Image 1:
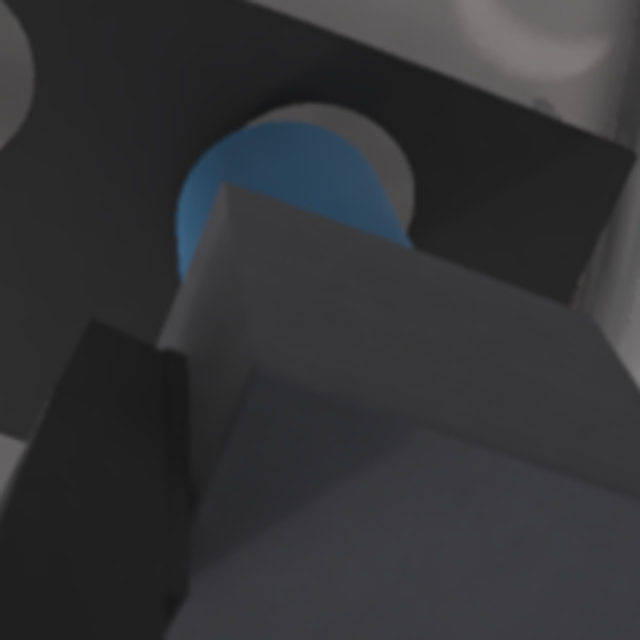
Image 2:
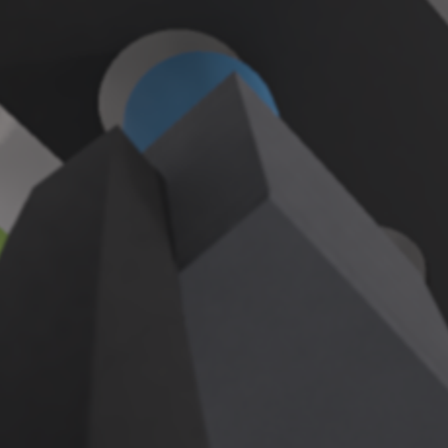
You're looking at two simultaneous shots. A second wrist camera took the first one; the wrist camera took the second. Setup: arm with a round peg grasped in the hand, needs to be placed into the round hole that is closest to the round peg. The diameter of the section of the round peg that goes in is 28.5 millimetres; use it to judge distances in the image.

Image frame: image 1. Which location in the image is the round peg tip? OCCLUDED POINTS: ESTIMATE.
x=281, y=217

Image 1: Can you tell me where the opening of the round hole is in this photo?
x=310, y=206

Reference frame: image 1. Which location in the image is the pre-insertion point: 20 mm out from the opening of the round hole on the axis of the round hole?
x=321, y=257

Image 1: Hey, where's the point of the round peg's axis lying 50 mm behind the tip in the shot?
x=321, y=369

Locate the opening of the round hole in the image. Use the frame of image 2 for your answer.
x=177, y=105

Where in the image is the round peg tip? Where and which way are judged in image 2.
x=199, y=121

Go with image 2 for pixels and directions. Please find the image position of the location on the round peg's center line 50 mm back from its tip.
x=216, y=229

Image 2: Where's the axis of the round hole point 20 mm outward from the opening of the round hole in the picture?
x=184, y=140

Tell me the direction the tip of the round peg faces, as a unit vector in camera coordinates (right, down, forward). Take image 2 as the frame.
[0.03, -0.45, 0.89]

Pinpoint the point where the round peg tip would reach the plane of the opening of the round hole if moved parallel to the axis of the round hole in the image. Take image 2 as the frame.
x=197, y=114

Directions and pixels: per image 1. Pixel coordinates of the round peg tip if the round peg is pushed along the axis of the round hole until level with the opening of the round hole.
x=279, y=206

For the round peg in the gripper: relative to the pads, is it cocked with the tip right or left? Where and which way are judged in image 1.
Left

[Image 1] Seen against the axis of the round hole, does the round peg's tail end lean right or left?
Right

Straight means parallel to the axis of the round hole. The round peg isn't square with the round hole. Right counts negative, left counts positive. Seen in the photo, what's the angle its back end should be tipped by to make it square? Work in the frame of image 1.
2°

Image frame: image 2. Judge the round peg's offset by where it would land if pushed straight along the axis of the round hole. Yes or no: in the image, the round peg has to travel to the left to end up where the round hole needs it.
Yes

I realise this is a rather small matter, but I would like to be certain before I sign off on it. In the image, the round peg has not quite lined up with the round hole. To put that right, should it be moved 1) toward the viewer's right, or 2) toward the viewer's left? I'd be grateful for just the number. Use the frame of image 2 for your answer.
2
